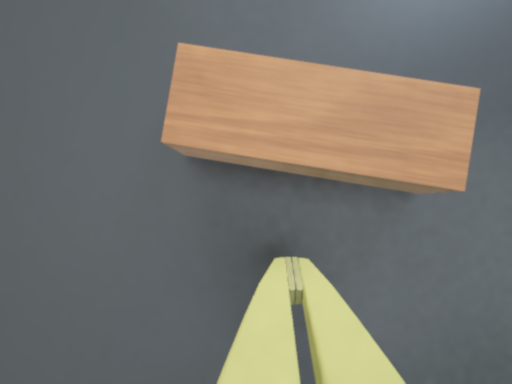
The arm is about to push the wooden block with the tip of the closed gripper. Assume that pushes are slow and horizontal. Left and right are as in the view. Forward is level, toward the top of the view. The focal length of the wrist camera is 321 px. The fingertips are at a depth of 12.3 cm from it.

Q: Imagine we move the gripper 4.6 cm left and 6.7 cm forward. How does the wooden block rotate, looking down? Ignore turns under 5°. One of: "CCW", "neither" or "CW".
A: CW
